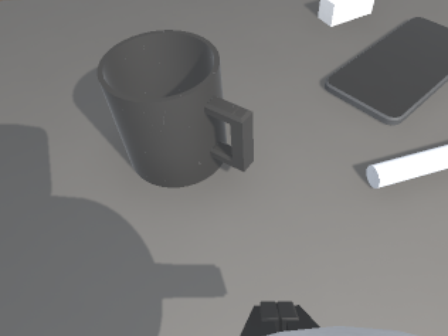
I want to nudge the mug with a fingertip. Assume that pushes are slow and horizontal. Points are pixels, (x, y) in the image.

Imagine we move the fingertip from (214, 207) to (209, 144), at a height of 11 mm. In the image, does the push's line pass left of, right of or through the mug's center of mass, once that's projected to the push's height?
Right of it

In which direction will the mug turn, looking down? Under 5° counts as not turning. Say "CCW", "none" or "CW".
CCW
